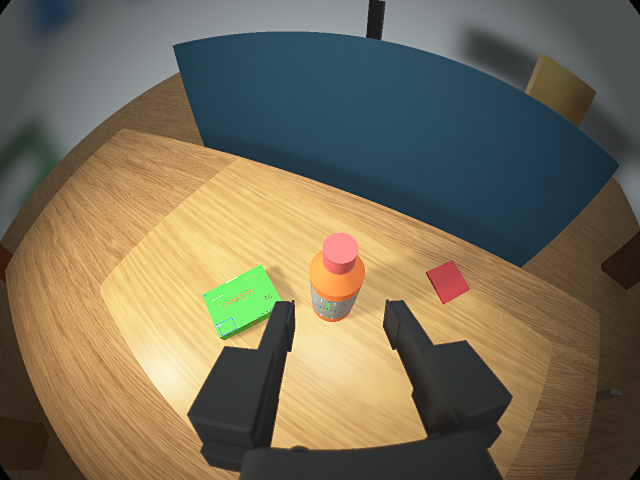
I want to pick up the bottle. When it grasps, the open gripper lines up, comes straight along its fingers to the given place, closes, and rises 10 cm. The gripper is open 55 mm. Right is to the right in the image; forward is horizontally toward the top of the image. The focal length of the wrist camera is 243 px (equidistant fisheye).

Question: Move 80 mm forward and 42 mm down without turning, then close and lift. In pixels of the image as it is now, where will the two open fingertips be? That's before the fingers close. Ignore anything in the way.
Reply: (303, 240) and (363, 241)

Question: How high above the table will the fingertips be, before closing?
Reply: 109 mm

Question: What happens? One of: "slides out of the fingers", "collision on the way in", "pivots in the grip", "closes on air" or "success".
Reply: success

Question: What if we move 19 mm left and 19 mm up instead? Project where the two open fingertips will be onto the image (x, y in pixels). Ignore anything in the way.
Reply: (258, 303) and (359, 305)

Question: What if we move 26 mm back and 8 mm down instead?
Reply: (295, 356) and (384, 355)

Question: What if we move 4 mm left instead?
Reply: (288, 313) and (377, 313)

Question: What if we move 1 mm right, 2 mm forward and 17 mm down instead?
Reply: (299, 318) and (379, 317)

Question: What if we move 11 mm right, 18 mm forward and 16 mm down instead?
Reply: (314, 295) and (391, 294)

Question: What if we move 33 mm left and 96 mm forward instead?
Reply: (261, 197) and (327, 196)

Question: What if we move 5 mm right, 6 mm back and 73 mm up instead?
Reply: (289, 273) and (445, 271)

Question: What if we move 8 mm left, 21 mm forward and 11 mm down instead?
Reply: (286, 288) and (366, 288)
